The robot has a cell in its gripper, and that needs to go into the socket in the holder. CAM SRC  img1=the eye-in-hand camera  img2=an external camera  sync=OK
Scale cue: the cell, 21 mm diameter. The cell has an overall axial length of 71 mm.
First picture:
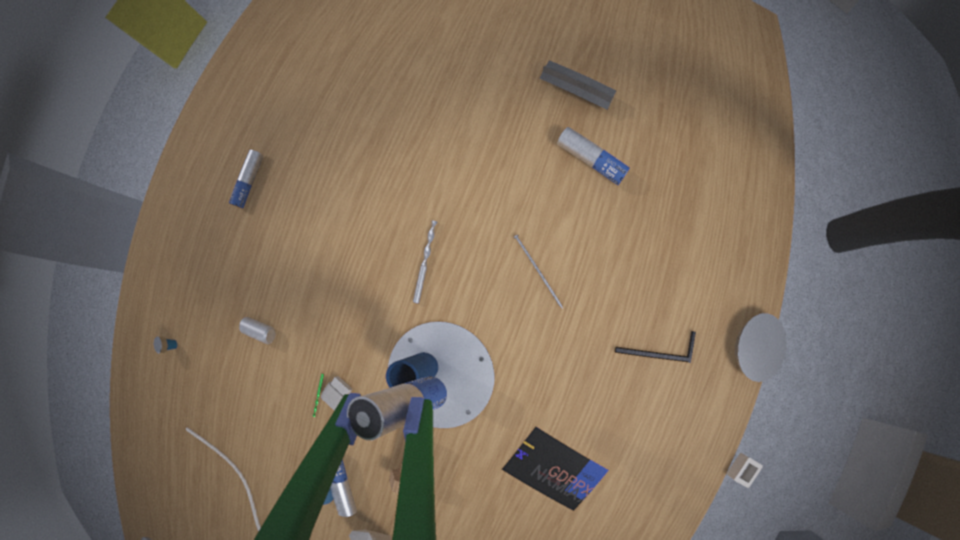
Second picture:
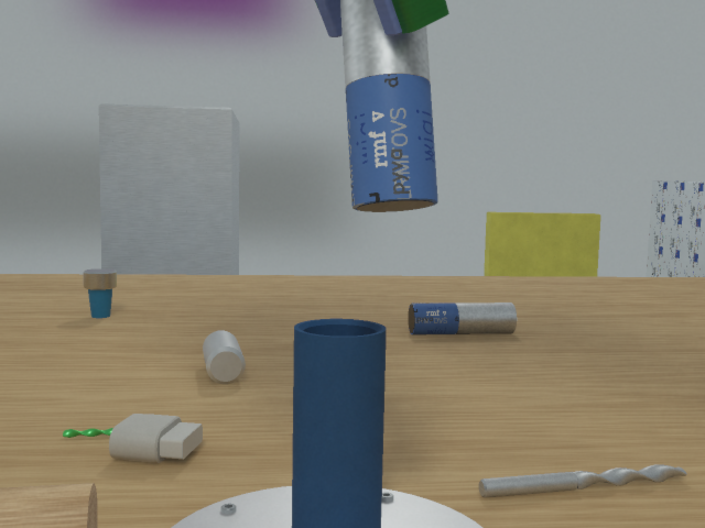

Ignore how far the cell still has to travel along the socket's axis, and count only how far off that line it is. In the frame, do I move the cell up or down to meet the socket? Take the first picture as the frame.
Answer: up
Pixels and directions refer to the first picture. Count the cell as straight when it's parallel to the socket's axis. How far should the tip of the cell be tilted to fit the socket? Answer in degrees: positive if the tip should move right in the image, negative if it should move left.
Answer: -12°
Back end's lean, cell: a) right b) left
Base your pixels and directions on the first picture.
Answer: b
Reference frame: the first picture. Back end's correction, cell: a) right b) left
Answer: a
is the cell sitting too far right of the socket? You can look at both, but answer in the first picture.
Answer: yes
